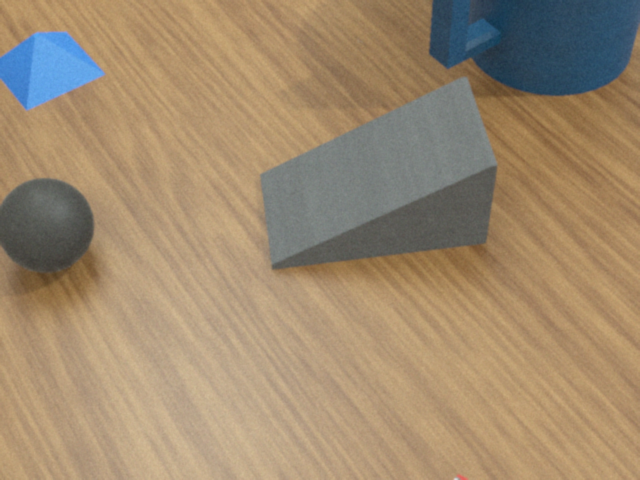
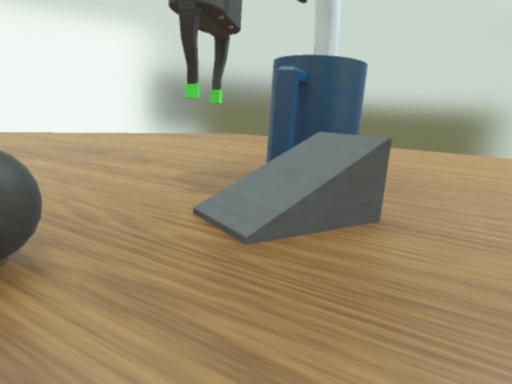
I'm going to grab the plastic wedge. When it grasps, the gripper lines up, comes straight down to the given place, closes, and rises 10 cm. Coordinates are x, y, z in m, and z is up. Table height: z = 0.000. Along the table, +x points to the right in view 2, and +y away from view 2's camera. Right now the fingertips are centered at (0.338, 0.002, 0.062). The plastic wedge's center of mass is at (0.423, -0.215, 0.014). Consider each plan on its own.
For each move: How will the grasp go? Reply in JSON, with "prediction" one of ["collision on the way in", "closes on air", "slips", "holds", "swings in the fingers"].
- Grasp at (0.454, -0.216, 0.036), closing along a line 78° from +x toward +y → {"prediction": "slips"}
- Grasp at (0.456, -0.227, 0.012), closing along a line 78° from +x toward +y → {"prediction": "slips"}
